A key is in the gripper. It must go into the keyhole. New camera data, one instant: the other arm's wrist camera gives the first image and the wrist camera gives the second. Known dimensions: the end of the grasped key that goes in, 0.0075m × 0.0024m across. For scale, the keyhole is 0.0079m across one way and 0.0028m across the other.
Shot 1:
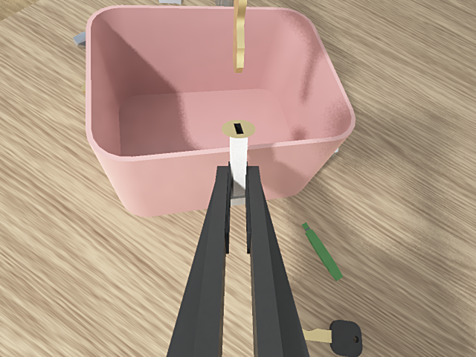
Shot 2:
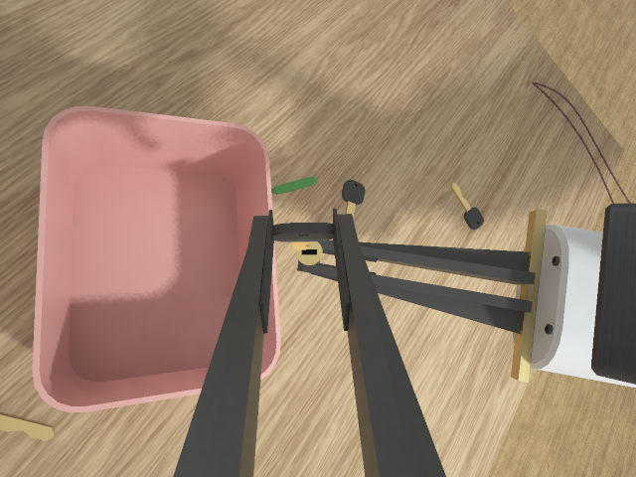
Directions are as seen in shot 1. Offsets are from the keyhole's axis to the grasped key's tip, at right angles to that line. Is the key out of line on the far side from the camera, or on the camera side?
On the far side from the camera, 4 mm.
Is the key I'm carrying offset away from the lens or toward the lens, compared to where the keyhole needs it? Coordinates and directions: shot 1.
It's offset away from the lens.
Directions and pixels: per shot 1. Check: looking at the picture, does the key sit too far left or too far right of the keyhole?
Too far left
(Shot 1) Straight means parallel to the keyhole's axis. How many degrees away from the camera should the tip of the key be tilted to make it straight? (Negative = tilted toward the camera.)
-2°
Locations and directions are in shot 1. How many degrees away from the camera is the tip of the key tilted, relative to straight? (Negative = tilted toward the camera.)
2°
